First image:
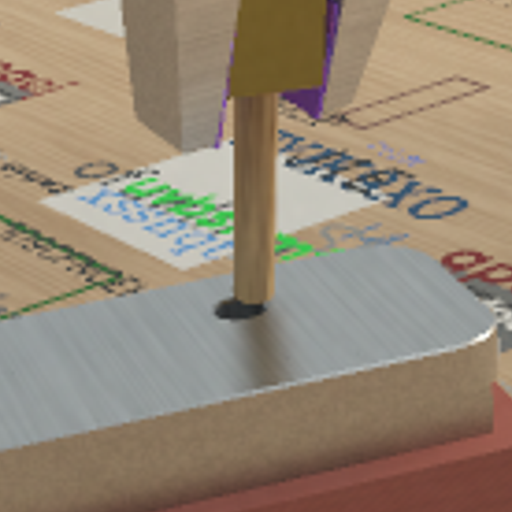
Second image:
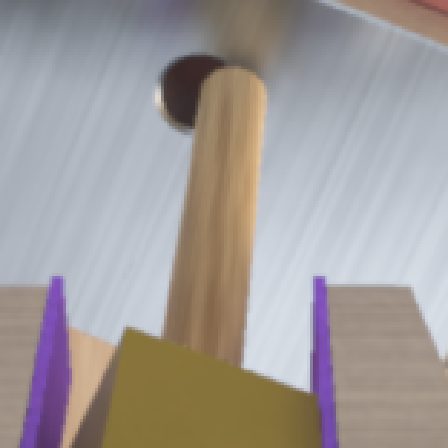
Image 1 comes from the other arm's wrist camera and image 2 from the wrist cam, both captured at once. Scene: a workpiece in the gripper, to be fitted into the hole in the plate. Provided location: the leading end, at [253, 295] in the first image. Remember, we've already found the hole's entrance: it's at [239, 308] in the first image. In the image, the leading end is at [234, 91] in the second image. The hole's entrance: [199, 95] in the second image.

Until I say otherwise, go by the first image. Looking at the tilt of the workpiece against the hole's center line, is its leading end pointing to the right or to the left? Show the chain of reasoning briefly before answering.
Leading end at [253, 295]
30 mm back along its center line: [256, 100]
If it were straight, that would be at [233, 88]
The difference has a component of 21.5 px to the right
At about 7.53 px/mm, that's 21.5 / 7.53 = 2.9 mm
Its tail end leans asin(2.9 / 30) = 6° that way, so its leading end points to the left
Answer: Left

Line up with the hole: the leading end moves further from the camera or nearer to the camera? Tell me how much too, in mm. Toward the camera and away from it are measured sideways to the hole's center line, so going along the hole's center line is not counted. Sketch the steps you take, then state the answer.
The first image: leading end at [253, 295], hole at [239, 308]
The second image: leading end at [234, 91], hole at [199, 95]
Let g be the gap along the axis, d the offset away from the first image's camera, and s the offset to the right in the first image
s ≈ 2.1 mm
In the first image it looks 1.6 mm out along the axis: 0.92 g + 0.4 d = 1.6
In the second image it looks -0.9 mm out along the axis: 0.46 g - 0.79 d + 0.41 s = -0.9
Solving: g = 0.6 mm, d = 2.6 mm
Answer: 2.6 mm nearer

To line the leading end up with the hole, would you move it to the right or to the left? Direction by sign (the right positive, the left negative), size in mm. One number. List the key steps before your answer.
Leading end at [253, 295], hole at [239, 308]
Gap along the axis ≈ 0.6 mm
Pushed straight in, it lands at [253, 299]
Its miss has a component of 14.9 px to the right
Scale that way ≈ 7.17 px/mm
Offset = 14.9 / 7.17 = 2.1 mm
Answer: -2.1

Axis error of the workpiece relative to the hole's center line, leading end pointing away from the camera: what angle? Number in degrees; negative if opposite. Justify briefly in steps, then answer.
If it were straight, the workpiece would be seen about 67° from end-on
It's seen about 58° from end-on
Its tail end leans 67 - 58 = 9° nearer to the camera, so its leading end points further from the camera
Answer: 9
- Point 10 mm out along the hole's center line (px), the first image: [233, 241]
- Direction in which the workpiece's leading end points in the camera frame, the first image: [-0.04, 0.79, 0.61]
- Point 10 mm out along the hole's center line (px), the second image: [188, 152]
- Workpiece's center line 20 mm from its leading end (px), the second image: [212, 261]
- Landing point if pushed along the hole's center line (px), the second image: [234, 88]
